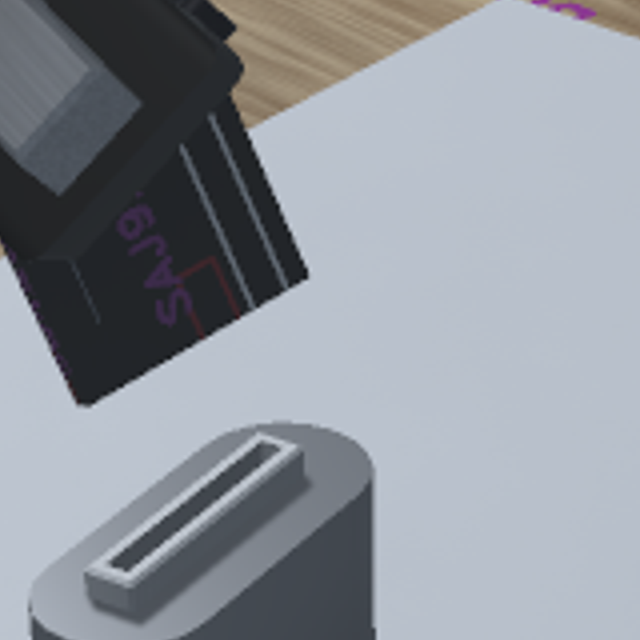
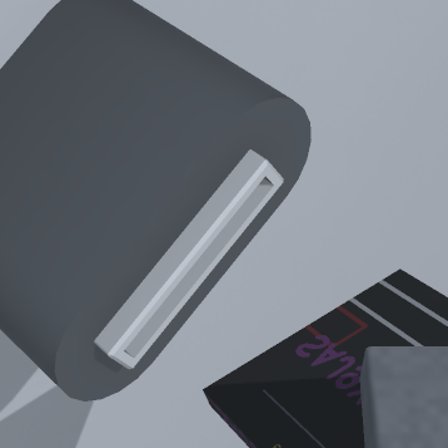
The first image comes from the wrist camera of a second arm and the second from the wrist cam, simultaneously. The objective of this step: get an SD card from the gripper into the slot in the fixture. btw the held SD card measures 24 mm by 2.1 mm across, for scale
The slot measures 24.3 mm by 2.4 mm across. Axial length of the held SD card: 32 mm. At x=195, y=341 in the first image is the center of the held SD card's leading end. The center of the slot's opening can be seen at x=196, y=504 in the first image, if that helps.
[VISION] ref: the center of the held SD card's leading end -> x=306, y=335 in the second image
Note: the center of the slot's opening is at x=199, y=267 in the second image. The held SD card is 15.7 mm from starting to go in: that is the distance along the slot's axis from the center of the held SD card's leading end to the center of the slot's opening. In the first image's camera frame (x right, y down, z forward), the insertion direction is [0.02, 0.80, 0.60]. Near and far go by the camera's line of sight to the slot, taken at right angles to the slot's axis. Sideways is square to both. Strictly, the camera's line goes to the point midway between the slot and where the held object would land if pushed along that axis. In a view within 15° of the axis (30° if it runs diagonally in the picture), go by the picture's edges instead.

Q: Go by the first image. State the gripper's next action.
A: Tilt the SD card's back end 21° right and 15° towards the camera, pivoting on its leading end. Turn it 22° counterclockwise, as seen from its back end. Move the SD card 1 mm left and 1 mm towards the camera. Then push it straight in.
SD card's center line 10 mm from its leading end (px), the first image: x=147, y=236
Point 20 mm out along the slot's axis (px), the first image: x=187, y=303
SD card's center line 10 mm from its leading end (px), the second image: x=354, y=373
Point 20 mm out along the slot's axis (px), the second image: x=329, y=369
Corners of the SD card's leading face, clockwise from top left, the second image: x=201, y=388, x=399, y=268, x=405, y=284, x=209, y=405
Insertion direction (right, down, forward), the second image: [-0.65, -0.47, 0.59]
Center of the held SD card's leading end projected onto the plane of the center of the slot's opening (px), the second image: x=206, y=257
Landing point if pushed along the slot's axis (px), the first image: x=202, y=497
